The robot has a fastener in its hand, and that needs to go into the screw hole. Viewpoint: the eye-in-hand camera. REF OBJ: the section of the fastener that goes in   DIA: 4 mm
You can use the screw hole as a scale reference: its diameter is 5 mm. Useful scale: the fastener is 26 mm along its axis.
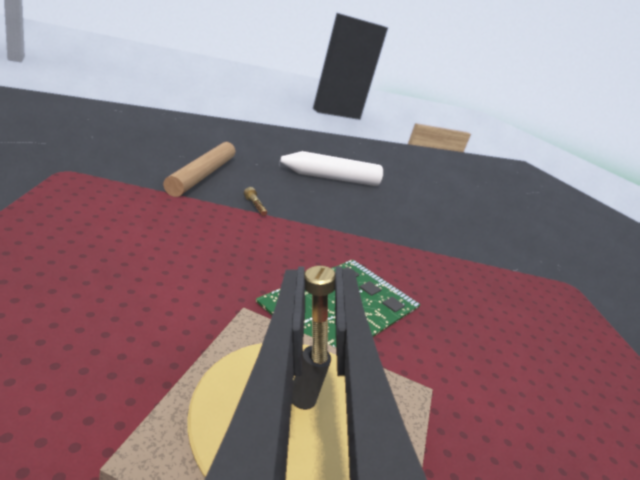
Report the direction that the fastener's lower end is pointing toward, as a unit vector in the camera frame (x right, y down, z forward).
[0.00, 0.88, 0.47]
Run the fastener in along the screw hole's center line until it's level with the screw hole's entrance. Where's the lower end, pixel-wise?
[317, 366]
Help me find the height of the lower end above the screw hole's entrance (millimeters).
3.0
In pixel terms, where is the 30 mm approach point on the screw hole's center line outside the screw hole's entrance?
[348, 265]
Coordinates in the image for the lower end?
[320, 358]
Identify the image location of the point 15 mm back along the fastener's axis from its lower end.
[320, 312]
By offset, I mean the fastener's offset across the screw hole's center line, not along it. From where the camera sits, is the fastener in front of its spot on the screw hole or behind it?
in front
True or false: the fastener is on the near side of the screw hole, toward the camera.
True
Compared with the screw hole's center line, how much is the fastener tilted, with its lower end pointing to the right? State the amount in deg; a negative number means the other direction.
14.5
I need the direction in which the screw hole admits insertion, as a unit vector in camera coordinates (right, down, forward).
[-0.25, 0.85, 0.46]
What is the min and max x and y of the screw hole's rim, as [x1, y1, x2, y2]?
[308, 349, 326, 362]
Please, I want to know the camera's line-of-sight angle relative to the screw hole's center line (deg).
48.9
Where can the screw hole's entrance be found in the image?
[317, 355]
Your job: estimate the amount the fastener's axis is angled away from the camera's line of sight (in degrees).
47.6
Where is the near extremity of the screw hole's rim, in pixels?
[315, 361]
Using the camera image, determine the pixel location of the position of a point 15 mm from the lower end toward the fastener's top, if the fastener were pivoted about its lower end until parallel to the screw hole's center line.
[335, 314]
